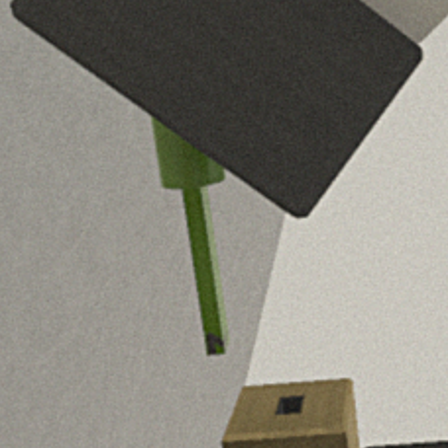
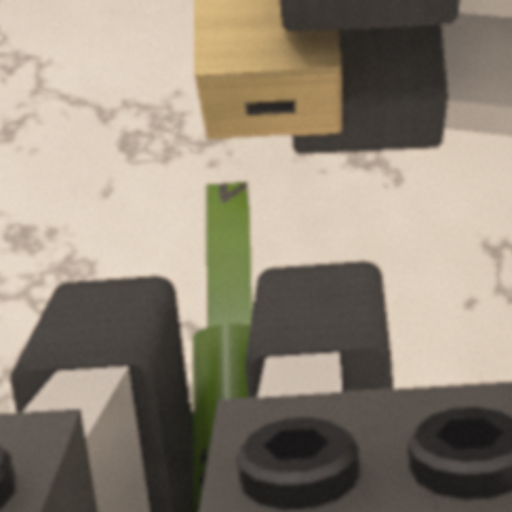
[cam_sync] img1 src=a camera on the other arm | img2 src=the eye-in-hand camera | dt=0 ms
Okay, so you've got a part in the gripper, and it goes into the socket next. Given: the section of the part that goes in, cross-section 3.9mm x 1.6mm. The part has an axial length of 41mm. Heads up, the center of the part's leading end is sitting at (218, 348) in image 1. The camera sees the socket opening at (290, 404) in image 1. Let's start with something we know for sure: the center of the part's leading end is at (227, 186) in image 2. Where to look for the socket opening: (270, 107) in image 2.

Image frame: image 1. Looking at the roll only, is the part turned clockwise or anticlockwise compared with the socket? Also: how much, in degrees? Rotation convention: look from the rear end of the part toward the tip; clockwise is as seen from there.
2° anticlockwise

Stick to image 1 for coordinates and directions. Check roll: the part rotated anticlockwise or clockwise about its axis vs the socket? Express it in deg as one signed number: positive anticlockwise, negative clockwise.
2

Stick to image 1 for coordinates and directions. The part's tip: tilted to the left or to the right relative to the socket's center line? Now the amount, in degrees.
0°

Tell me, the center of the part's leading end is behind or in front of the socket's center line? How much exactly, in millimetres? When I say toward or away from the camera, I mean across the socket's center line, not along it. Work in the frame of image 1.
5.4 mm behind
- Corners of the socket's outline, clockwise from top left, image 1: (281, 397), (302, 395), (298, 412), (276, 414)
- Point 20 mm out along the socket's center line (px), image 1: (261, 174)
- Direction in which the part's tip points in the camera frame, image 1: [0.09, 0.93, 0.37]
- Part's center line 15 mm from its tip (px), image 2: (230, 336)
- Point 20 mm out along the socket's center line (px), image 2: (278, 313)
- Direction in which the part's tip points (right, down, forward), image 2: [-0.03, -0.89, 0.46]
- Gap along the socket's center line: 4.2 mm
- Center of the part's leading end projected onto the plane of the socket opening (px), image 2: (227, 147)
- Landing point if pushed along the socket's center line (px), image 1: (225, 392)

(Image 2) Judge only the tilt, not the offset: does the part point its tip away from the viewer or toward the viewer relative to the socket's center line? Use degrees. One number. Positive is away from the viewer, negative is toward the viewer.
0
